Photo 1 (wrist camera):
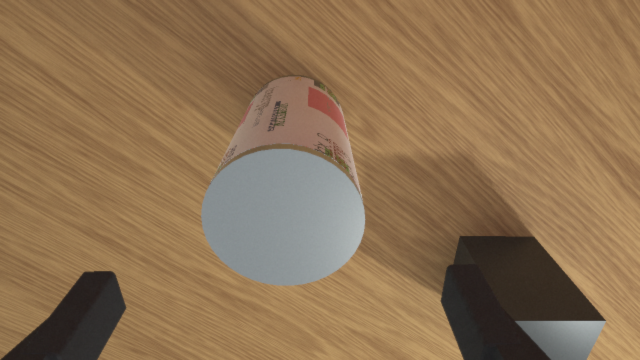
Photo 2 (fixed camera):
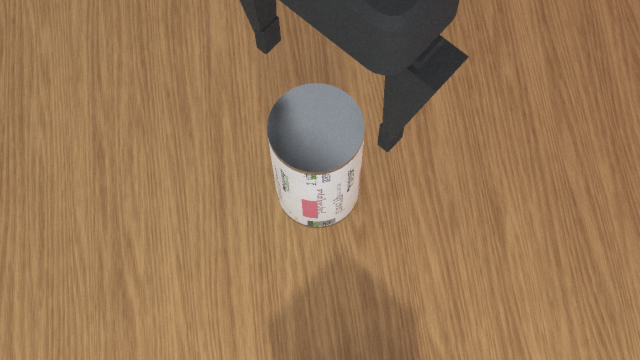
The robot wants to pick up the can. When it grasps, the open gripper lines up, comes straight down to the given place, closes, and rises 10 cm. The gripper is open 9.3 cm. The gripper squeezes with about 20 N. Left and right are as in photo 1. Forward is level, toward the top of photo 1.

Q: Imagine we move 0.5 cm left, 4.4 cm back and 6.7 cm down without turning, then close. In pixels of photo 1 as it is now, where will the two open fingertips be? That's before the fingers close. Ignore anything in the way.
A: (191, 259) and (379, 256)

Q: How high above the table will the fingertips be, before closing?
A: 10.1 cm

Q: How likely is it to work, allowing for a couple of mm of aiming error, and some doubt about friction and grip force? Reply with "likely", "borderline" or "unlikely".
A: unlikely

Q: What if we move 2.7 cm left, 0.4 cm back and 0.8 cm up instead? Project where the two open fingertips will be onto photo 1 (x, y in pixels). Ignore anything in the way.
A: (11, 323) and (351, 317)

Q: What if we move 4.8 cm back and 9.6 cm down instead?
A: (216, 231) and (379, 228)

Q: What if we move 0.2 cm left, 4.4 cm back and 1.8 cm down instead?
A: (164, 342) and (406, 337)

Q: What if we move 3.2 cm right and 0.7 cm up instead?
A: (229, 307) and (567, 300)
